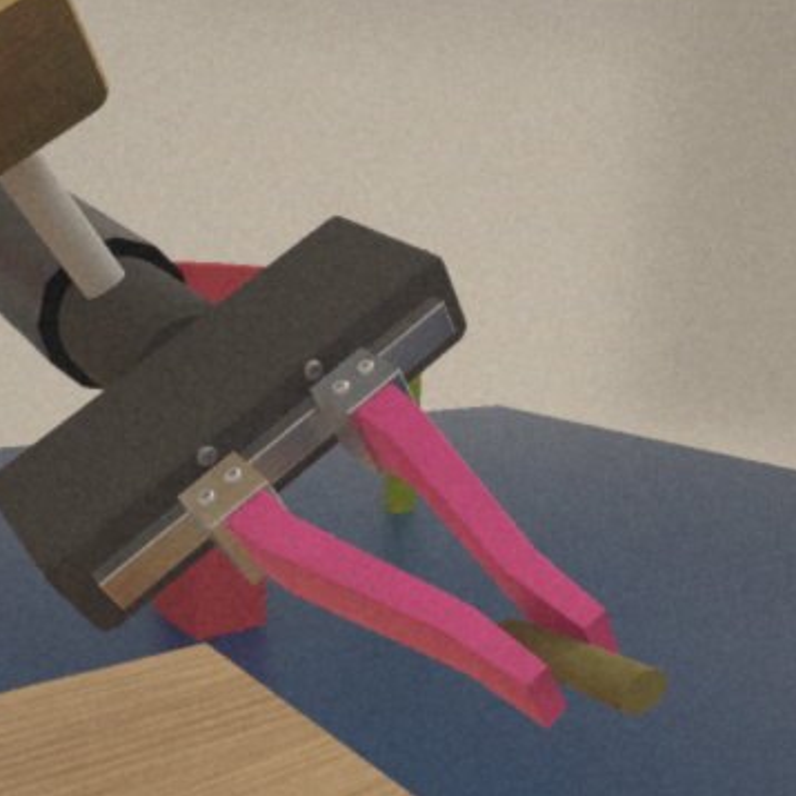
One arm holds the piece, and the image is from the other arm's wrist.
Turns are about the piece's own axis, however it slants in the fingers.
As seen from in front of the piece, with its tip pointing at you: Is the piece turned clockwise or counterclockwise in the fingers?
clockwise

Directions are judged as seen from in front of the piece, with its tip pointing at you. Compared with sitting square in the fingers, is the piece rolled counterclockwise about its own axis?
no

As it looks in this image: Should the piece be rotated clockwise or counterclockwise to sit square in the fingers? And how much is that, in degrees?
counterclockwise, 8°

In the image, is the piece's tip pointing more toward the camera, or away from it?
toward
